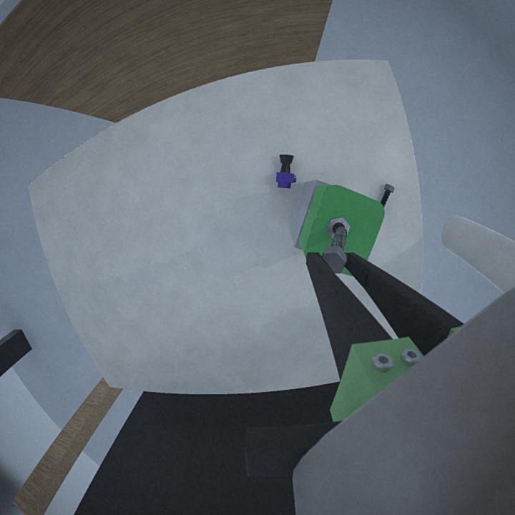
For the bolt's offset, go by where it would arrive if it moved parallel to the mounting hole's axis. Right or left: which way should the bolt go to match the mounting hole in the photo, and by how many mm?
Left, 1 mm
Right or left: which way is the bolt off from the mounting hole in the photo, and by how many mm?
Right, 1 mm
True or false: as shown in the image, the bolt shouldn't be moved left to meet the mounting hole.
False
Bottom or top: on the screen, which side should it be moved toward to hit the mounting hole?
top
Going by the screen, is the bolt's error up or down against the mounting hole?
The error is down on the screen.
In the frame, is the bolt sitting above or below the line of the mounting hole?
Below
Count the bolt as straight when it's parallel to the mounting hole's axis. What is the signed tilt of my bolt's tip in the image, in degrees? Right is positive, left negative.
20°
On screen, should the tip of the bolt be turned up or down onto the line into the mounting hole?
down
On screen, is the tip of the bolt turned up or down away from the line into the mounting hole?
up
